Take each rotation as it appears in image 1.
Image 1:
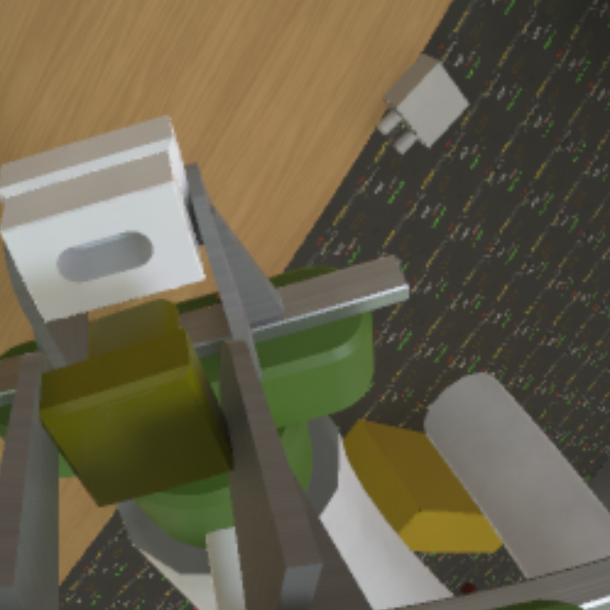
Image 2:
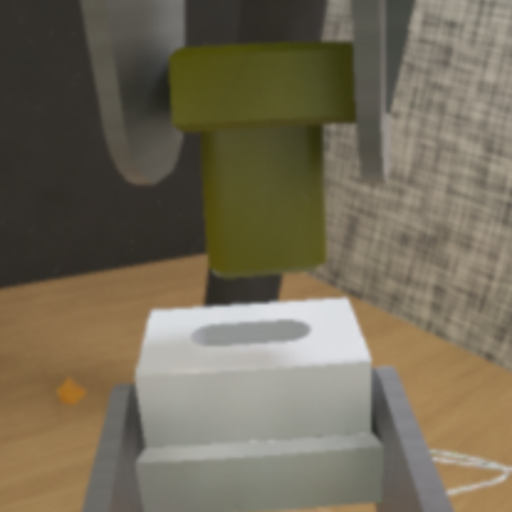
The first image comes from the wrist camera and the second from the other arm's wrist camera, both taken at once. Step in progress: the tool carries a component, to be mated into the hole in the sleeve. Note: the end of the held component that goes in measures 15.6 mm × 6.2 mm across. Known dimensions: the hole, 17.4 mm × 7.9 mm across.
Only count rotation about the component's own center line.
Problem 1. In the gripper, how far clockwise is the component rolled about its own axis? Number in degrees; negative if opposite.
-18

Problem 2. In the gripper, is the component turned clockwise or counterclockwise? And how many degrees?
Counterclockwise, 18°
